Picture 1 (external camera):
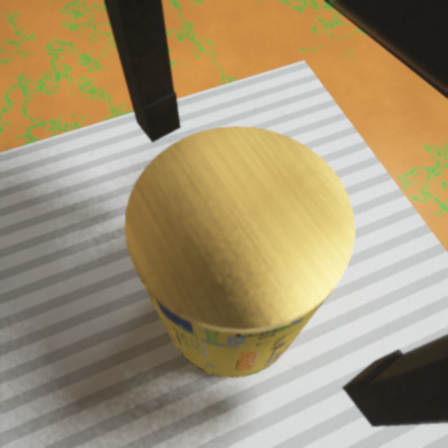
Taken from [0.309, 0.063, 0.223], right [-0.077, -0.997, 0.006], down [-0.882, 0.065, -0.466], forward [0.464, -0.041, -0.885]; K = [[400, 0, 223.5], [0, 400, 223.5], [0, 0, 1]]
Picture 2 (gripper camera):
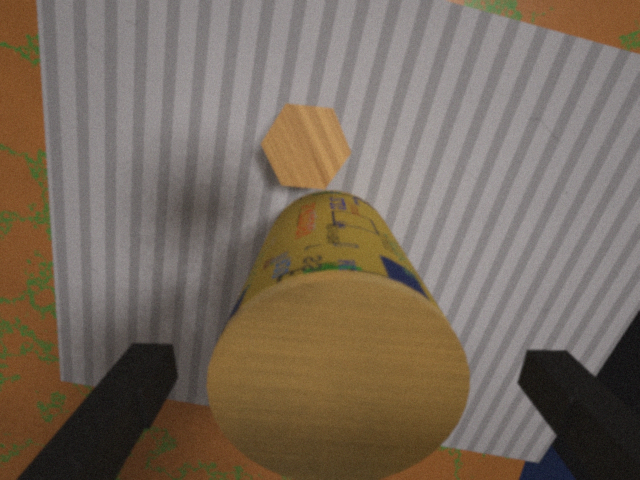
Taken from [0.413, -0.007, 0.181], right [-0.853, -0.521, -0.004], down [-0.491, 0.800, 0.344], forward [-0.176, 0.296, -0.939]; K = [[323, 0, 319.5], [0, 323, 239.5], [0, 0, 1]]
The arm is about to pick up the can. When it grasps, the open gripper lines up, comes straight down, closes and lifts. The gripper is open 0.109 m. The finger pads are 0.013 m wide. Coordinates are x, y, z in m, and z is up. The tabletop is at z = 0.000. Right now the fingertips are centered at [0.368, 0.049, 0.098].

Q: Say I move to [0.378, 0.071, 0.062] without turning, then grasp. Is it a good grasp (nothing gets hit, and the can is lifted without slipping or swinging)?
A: Yes

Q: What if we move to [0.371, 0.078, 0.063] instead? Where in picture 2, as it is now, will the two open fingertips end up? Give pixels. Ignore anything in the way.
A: [177, 347] and [423, 351]

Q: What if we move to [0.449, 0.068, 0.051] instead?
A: [29, 232] and [285, 236]

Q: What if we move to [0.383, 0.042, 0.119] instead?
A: [95, 373] and [545, 381]

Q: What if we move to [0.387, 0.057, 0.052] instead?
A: [174, 281] and [417, 286]
